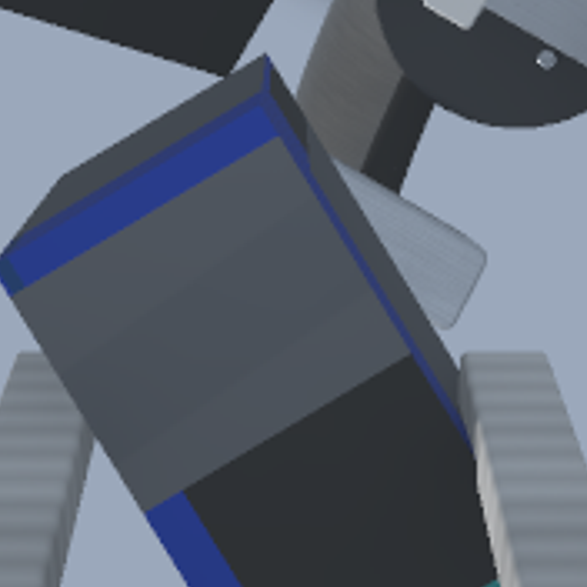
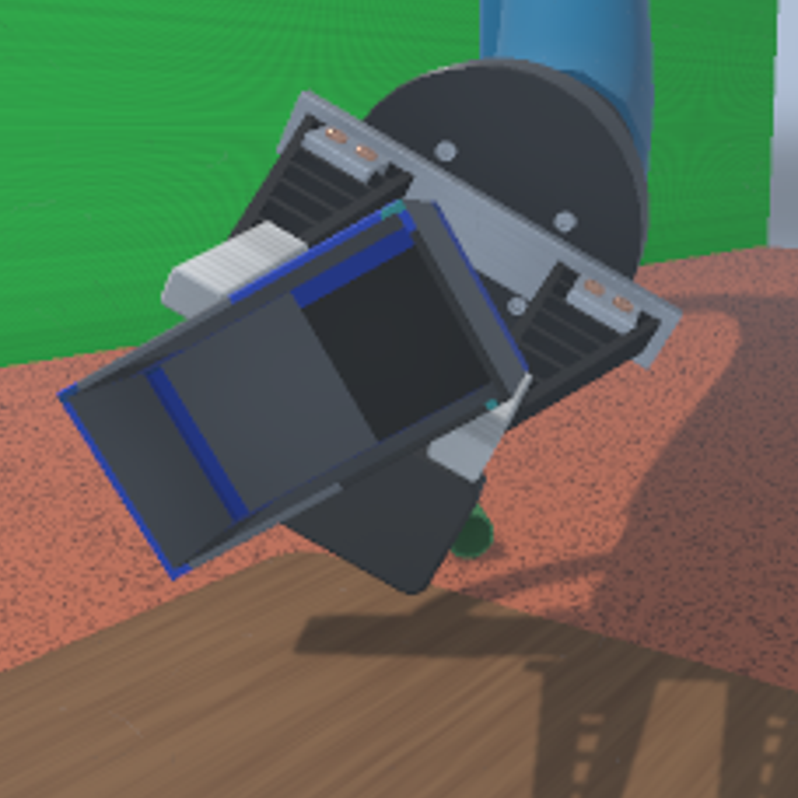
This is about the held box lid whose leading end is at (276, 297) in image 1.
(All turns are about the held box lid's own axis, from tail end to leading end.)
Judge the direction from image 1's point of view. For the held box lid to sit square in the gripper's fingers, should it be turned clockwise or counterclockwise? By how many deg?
Clockwise, 31°
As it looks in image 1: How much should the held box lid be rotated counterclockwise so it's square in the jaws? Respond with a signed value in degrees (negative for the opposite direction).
-31
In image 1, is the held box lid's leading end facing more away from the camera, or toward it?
Away
